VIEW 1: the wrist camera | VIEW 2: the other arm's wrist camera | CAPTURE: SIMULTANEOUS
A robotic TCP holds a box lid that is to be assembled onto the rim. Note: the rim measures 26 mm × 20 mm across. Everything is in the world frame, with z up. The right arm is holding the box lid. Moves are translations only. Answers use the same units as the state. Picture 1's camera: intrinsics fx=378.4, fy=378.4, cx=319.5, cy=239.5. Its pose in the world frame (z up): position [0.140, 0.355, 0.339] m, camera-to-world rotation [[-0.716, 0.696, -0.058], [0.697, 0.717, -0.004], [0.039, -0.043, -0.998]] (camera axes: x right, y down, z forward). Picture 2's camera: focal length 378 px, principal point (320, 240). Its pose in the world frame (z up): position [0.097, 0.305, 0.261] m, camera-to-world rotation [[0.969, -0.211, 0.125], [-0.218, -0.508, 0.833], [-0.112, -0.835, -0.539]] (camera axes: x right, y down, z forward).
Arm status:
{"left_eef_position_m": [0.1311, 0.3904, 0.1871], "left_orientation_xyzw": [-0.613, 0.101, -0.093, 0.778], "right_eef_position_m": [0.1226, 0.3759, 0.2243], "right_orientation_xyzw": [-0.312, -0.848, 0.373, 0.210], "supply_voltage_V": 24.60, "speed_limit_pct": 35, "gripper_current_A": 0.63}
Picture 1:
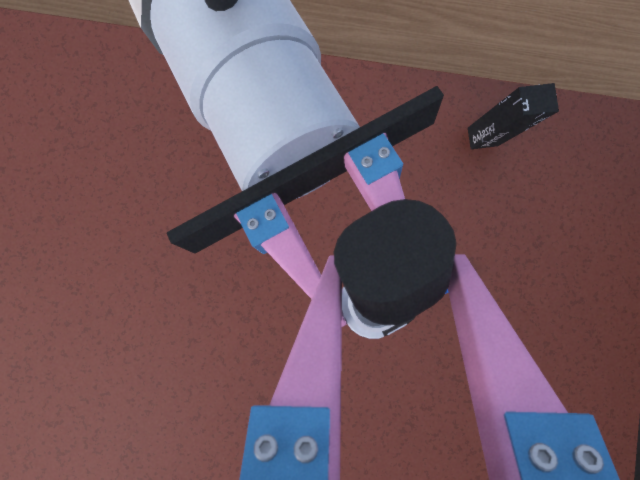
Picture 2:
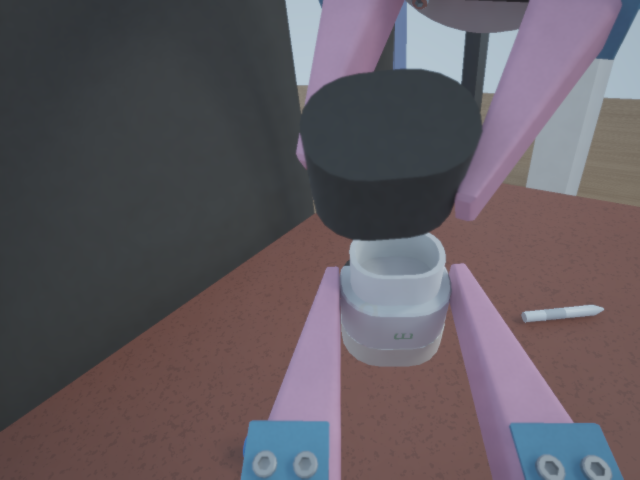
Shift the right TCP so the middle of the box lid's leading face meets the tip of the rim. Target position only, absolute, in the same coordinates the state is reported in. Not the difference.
[0.1288, 0.3826, 0.2012]
